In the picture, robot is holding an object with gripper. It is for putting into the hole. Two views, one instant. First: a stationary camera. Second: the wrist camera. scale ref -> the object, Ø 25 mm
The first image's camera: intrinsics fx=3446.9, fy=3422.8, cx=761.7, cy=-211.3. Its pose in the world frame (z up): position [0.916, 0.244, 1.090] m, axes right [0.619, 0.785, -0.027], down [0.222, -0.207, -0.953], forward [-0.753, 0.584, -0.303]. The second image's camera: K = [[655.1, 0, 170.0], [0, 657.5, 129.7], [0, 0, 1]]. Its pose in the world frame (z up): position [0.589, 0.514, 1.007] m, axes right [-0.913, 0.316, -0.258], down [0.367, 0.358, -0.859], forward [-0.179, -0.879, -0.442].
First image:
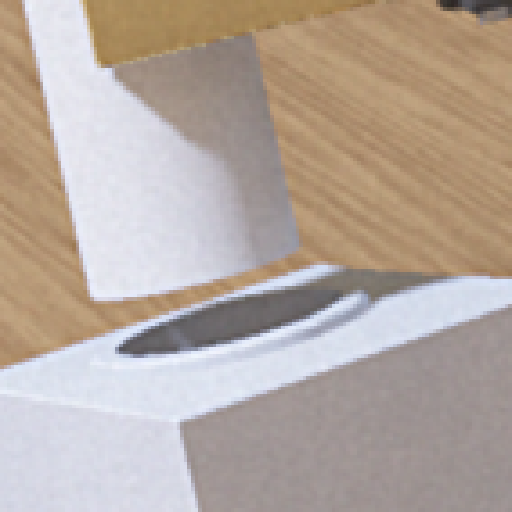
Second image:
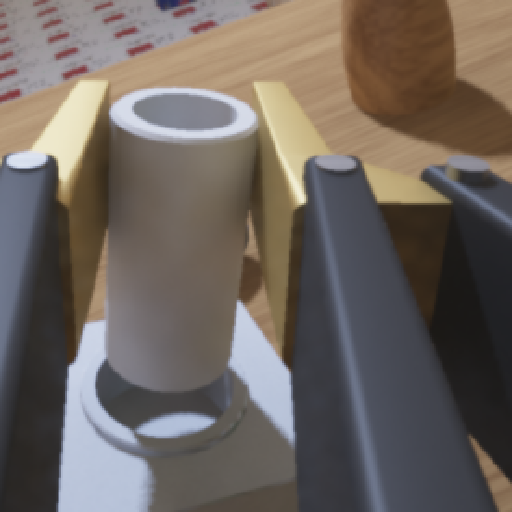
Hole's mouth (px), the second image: [164, 381]
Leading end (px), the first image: [196, 270]
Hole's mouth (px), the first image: [229, 321]
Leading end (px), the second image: [167, 344]
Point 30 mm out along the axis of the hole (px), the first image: [172, 76]
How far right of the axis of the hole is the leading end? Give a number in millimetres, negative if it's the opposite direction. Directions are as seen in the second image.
0.4
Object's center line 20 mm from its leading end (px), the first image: [159, 105]
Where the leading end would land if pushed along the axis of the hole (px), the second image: [167, 372]
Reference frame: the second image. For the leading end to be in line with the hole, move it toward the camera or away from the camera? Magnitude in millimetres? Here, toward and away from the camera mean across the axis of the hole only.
Toward, 2.3 mm
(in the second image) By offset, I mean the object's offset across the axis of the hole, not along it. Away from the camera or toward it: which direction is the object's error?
Away from the camera.
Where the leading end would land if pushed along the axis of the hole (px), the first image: [209, 326]
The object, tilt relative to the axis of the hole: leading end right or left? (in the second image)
Left
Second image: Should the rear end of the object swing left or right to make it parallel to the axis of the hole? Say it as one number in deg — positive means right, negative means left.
-2
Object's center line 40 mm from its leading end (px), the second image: [181, 157]
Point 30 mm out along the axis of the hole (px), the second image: [168, 248]
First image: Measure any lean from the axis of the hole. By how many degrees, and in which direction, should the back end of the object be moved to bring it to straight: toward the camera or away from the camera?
2°, toward the camera
